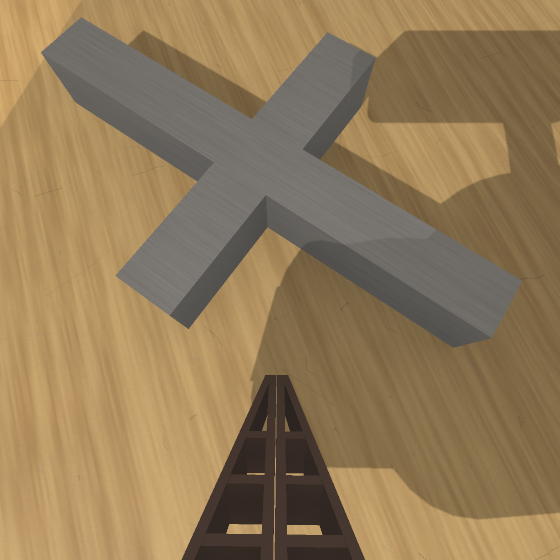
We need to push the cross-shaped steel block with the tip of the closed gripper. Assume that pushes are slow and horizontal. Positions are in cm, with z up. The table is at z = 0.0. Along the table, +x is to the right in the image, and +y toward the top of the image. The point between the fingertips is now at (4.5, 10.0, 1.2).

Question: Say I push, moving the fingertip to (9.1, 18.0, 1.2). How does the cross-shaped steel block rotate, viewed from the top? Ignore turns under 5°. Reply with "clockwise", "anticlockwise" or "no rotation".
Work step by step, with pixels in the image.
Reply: The push goes from (276, 388) to (420, 129).
In the image, it goes mostly up.
The center of mass is at (260, 176). Projected to the push's height, it's at (259, 172).
The push's line passes right of the center of mass.
Pushing up, right of the center of mass, turns it counterclockwise.
Answer: anticlockwise
